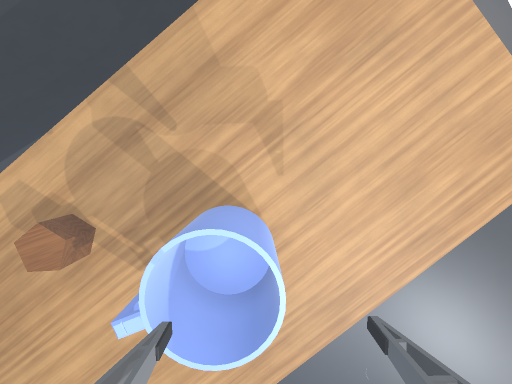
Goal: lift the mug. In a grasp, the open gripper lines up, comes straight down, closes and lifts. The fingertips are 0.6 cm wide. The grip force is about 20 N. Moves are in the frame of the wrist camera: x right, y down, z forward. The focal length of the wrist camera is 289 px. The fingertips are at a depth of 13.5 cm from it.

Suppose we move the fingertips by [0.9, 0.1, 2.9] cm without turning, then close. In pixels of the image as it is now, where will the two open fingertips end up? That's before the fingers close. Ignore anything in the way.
[203, 305] and [364, 301]

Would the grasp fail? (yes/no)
yes
